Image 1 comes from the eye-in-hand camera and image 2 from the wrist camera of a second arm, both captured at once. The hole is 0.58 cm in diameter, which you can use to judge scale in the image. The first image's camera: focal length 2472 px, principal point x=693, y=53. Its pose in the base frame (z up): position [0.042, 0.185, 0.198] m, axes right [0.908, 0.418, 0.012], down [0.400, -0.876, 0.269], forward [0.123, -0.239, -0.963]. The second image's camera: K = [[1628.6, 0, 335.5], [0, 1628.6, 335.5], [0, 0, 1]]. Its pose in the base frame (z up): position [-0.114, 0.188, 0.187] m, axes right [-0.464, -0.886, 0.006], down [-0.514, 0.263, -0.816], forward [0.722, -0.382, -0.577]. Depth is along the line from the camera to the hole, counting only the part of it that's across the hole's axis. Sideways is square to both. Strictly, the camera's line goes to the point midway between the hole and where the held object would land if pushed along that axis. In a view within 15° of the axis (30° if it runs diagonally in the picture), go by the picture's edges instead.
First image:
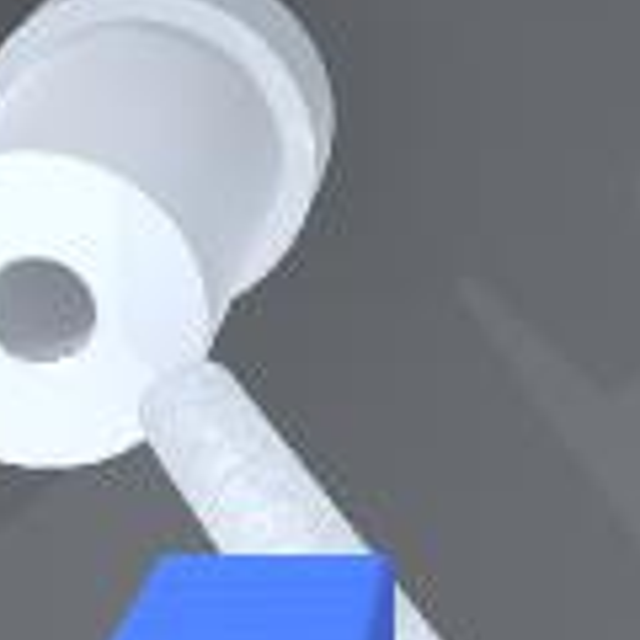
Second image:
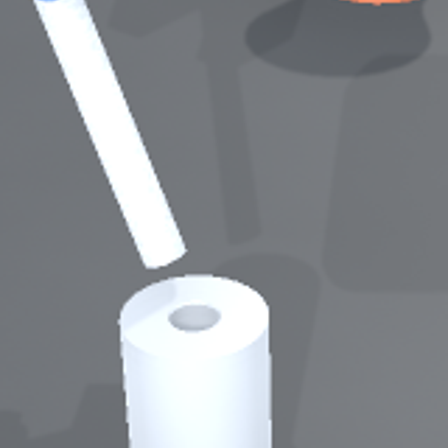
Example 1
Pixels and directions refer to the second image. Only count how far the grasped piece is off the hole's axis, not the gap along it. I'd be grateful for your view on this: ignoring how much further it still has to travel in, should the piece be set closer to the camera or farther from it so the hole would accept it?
closer
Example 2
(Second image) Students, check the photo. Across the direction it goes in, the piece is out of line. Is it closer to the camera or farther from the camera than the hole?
Farther
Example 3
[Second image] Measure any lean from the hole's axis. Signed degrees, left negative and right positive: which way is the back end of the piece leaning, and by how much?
-18°
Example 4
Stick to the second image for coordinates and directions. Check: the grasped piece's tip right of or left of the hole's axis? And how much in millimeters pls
Left, 3.0 mm
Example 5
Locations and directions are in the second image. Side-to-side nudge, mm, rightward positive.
3.0 mm
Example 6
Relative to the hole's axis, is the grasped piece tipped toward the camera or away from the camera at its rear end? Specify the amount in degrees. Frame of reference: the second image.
Away, 17°
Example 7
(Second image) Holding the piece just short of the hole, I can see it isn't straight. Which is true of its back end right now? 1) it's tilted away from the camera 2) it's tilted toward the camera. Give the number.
1
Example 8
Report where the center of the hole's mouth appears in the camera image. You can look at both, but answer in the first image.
x=38, y=312
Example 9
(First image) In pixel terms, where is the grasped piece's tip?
x=190, y=408
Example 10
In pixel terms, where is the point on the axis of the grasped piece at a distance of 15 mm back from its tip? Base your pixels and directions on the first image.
x=273, y=524
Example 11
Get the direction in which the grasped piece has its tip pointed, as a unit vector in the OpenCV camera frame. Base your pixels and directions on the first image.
[-0.43, -0.23, 0.87]
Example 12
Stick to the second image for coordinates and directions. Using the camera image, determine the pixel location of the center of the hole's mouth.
x=194, y=316
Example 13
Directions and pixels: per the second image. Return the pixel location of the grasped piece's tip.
x=165, y=258
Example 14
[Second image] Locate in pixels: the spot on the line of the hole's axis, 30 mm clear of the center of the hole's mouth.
x=181, y=83
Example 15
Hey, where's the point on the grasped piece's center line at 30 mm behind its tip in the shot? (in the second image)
x=67, y=21
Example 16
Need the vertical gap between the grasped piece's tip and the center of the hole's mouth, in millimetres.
2.8 mm
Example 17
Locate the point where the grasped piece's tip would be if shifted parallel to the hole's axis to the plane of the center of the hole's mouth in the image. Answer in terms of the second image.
x=166, y=277
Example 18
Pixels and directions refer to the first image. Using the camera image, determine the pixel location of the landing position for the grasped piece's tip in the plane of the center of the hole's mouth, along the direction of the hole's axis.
x=200, y=386
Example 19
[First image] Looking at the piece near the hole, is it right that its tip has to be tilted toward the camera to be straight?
Yes
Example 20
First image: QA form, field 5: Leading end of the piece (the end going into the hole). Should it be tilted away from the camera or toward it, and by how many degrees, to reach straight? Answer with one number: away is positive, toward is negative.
-14°
